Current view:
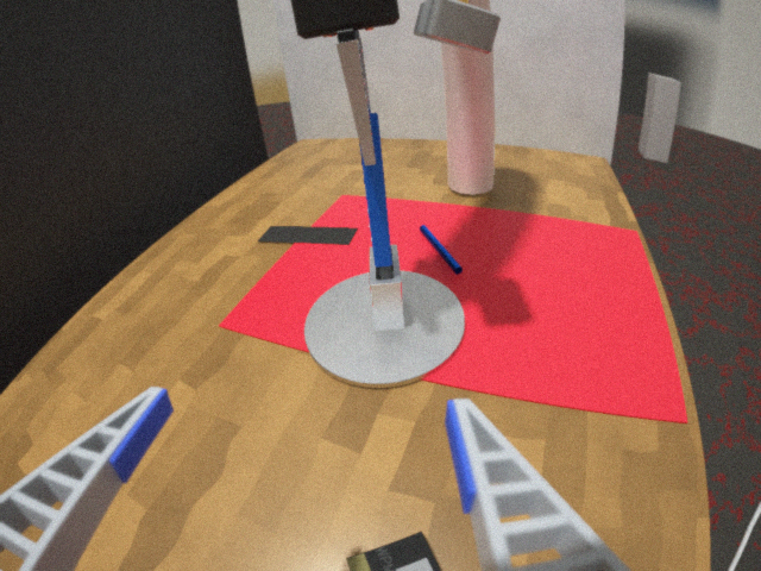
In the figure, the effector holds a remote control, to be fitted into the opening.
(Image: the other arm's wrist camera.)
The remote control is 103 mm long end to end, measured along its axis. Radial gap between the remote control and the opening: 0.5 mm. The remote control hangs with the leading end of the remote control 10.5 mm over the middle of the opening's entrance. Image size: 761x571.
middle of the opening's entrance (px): (384, 263)
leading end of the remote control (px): (382, 251)
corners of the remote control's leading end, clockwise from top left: (375, 239), (388, 238), (390, 266), (376, 267)
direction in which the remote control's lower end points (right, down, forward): [0.09, 0.78, 0.62]
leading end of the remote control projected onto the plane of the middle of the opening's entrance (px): (384, 263)
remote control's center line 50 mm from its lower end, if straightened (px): (376, 193)
